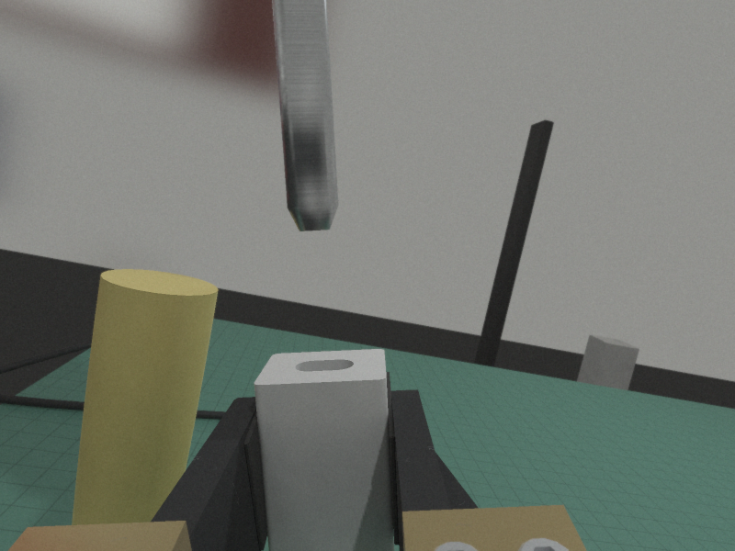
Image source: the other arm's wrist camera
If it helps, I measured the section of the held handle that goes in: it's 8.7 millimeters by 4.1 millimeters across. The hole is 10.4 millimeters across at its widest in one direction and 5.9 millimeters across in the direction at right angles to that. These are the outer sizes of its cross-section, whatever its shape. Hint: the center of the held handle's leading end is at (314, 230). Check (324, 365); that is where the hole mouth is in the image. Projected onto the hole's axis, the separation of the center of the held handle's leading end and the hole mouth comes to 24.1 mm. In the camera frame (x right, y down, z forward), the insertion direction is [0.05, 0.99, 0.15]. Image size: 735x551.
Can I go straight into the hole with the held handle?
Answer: No. Roll the held handle 10° clockwise, as seen from its tail end. Then slide it straight in.
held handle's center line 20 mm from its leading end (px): (306, 108)
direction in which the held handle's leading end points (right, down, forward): [0.05, 0.99, 0.15]
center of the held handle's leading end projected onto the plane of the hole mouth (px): (323, 365)
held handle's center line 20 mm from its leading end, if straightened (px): (306, 108)
